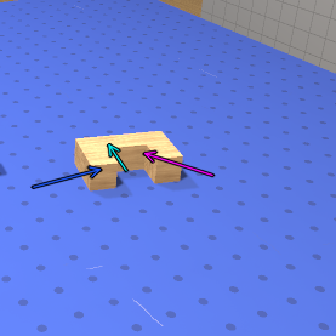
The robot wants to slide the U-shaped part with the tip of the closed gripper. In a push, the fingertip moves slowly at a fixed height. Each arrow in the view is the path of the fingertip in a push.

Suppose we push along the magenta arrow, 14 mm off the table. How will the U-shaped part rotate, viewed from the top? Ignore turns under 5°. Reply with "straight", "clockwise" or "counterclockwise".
counterclockwise

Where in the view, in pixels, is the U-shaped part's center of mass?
[125, 157]

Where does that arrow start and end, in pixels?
From [212, 175] to [145, 153]
